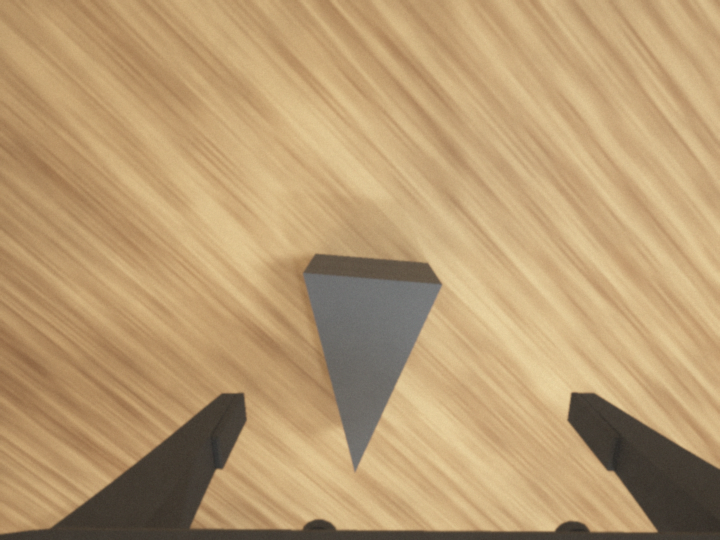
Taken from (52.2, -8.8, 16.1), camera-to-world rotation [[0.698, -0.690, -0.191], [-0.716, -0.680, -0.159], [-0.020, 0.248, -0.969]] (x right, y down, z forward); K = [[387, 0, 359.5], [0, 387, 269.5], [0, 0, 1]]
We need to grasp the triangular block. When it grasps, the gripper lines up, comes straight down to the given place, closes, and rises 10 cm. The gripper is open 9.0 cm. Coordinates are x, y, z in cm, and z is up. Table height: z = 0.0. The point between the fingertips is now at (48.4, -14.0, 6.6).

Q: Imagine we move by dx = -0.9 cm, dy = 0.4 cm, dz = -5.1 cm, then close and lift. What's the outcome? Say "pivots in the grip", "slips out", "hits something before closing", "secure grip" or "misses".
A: secure grip
